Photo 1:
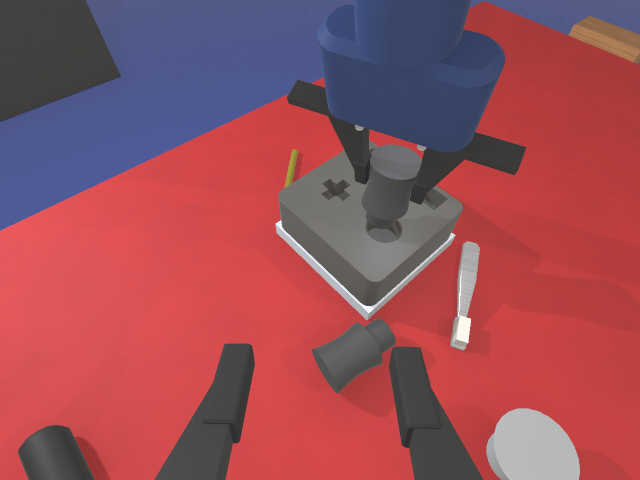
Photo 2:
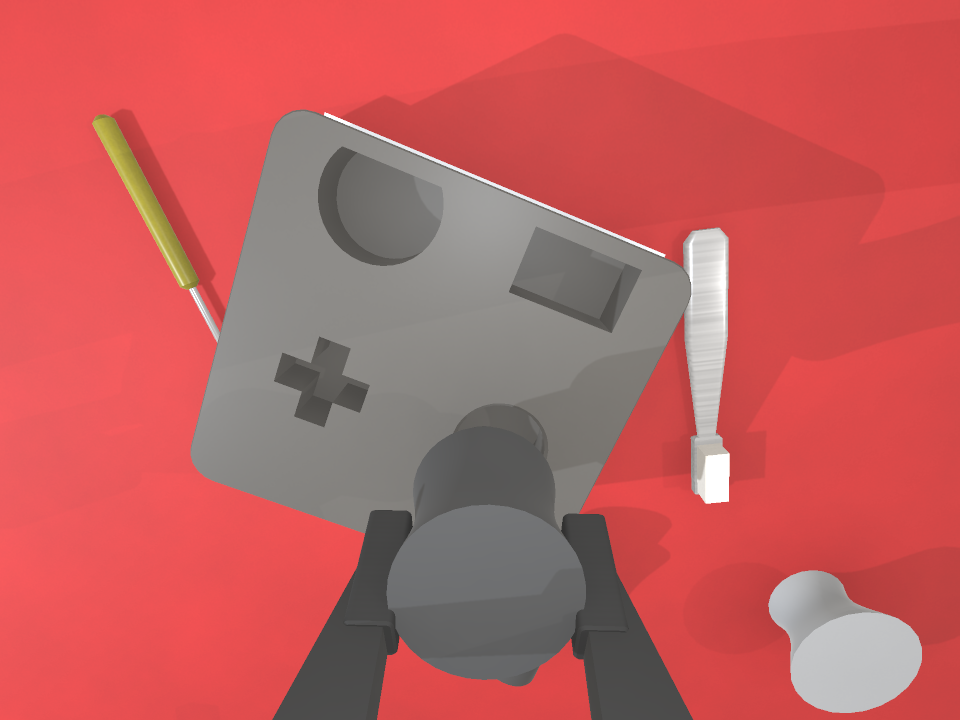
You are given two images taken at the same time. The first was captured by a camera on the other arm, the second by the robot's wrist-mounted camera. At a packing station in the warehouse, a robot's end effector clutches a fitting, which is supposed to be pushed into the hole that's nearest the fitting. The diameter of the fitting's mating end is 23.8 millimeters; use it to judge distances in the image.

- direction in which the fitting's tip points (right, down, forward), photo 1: [-0.05, 0.62, 0.79]
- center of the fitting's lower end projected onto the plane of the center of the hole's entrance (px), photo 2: (484, 448)
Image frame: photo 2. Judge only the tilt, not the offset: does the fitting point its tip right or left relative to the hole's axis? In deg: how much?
1 deg left
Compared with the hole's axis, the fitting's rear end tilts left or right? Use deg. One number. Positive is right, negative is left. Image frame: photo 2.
1
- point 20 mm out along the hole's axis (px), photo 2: (500, 483)
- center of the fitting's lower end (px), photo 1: (380, 217)
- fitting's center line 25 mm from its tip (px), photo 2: (484, 509)
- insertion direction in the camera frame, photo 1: [0.00, 0.57, 0.82]
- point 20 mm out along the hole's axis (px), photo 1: (387, 211)
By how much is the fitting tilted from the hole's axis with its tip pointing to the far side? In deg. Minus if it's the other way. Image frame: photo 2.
4
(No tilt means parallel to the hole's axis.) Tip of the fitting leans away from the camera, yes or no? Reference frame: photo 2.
Yes
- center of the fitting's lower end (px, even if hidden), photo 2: (483, 464)
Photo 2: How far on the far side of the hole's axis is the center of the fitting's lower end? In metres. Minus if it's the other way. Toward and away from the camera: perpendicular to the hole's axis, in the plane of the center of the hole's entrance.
-0.0001
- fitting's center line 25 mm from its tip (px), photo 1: (386, 195)
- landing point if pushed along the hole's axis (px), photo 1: (378, 225)
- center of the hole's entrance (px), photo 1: (384, 227)
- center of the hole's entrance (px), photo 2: (499, 448)
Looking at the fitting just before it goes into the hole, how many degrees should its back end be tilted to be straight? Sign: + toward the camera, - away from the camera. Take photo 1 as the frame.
+4°
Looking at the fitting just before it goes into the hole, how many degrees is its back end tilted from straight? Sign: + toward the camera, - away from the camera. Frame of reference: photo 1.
-4°
